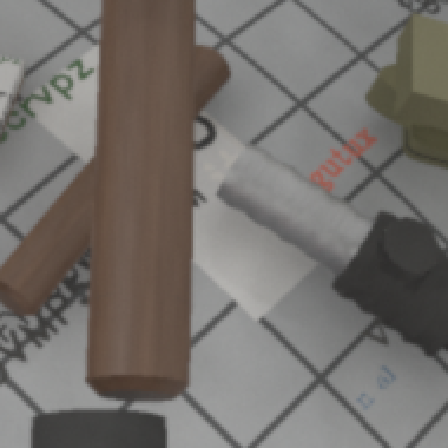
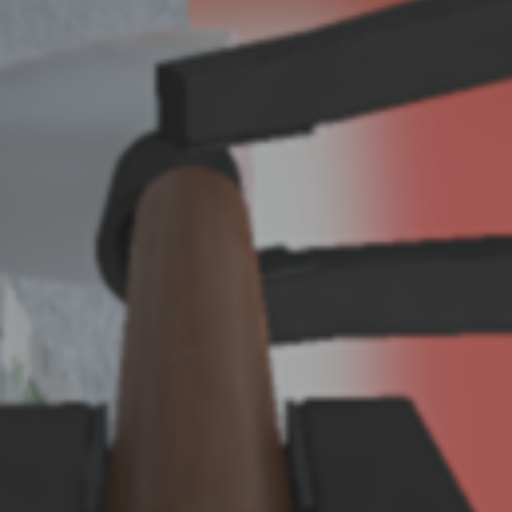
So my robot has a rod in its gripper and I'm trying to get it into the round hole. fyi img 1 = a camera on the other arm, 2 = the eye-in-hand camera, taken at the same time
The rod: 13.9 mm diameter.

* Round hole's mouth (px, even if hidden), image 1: [99, 419]
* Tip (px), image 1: [137, 396]
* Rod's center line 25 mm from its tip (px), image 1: [142, 218]
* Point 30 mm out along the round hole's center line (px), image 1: [99, 213]
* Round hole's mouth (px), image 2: [169, 251]
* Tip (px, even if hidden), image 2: [192, 218]
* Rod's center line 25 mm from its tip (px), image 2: [193, 285]
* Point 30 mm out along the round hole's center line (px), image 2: [157, 346]
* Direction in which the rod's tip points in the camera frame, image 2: [-0.01, -0.44, 0.90]
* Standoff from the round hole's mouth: 3 mm
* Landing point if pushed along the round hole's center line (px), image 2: [193, 212]
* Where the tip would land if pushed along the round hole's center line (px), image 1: [137, 416]
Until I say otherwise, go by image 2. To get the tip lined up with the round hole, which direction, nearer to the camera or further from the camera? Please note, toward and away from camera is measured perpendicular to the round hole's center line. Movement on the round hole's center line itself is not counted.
Further
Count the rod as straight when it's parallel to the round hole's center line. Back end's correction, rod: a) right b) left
b
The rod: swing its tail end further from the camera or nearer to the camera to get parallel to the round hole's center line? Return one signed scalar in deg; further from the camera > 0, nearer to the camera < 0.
2
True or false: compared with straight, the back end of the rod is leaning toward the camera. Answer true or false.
true
